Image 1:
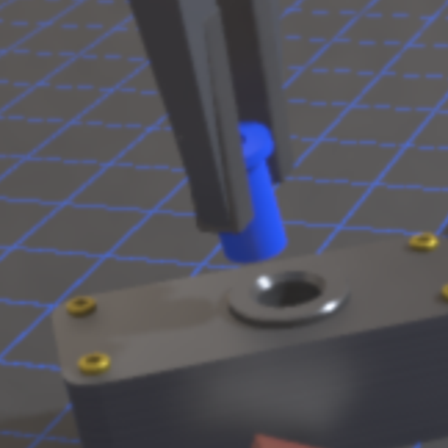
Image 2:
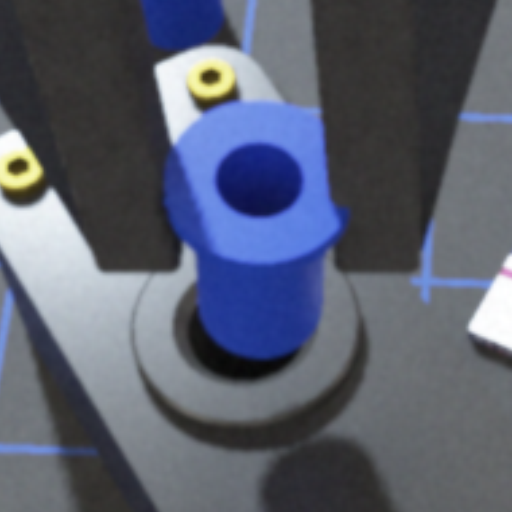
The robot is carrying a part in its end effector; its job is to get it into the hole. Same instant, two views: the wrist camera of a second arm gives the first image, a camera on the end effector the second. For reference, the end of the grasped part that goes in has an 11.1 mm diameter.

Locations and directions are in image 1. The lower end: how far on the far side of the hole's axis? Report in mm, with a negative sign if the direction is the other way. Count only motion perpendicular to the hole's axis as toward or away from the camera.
-0.7
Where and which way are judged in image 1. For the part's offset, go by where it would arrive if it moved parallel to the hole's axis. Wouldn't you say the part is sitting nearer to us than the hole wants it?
Yes
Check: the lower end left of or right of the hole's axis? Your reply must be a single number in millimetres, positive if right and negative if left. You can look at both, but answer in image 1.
-4.5
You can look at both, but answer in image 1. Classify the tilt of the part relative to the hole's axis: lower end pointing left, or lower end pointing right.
right
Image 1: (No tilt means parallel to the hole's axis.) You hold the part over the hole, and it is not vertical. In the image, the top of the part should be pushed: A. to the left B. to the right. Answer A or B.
B
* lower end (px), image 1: [255, 246]
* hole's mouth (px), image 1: [287, 289]
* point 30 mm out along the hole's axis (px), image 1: [262, 129]
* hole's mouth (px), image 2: [245, 322]
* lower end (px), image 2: [260, 303]
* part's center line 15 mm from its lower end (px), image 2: [259, 213]
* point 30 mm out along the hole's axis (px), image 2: [208, 122]
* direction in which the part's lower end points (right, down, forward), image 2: [-0.09, 0.36, 0.93]
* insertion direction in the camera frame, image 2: [0.00, 0.42, 0.91]
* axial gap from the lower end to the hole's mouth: 9.4 mm
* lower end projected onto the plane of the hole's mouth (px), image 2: [269, 356]
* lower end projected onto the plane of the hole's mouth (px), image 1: [263, 294]
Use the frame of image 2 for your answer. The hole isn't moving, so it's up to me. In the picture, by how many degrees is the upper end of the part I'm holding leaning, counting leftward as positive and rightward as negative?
-4°
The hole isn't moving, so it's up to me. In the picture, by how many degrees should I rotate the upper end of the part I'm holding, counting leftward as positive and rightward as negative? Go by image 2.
4°
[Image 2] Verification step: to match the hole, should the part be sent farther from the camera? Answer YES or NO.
YES
